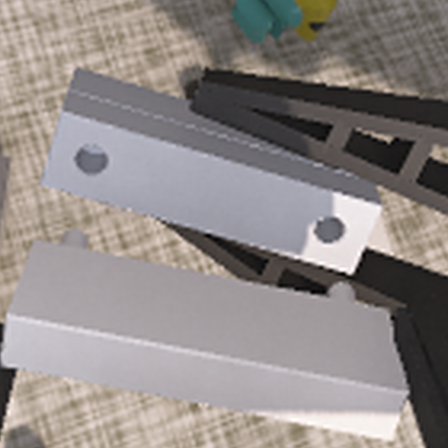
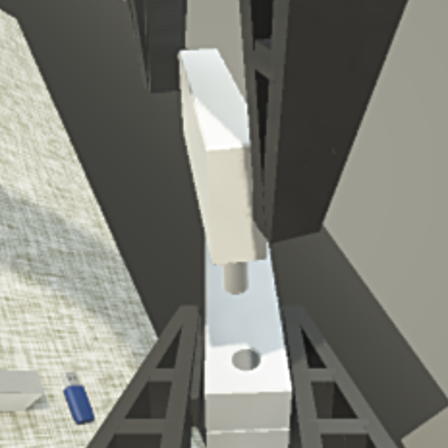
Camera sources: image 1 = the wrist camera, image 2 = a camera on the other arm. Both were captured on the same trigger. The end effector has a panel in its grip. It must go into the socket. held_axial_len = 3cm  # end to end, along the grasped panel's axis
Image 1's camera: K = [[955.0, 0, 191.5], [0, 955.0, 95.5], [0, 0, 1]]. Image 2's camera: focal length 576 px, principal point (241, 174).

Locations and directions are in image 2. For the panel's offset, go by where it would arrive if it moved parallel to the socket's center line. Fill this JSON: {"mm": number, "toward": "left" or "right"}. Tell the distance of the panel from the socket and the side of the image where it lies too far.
{"mm": 4.6, "toward": "left"}
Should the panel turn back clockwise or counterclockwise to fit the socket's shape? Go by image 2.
clockwise
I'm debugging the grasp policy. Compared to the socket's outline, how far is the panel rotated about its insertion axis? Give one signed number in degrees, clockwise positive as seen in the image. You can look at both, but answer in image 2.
-7°
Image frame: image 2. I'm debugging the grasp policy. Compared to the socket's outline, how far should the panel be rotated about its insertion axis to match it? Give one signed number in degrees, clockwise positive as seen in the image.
7°
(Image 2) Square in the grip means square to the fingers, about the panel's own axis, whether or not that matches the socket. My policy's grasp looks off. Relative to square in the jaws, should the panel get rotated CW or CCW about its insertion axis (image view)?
CCW
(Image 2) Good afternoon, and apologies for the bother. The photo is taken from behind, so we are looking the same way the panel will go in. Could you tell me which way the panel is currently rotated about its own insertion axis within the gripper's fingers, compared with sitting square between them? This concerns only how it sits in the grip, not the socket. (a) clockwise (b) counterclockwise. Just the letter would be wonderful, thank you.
a
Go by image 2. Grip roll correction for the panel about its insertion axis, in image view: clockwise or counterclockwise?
counterclockwise
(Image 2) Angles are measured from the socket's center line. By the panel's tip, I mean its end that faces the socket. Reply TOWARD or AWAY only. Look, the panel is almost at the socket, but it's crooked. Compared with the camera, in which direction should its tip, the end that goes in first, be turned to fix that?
AWAY
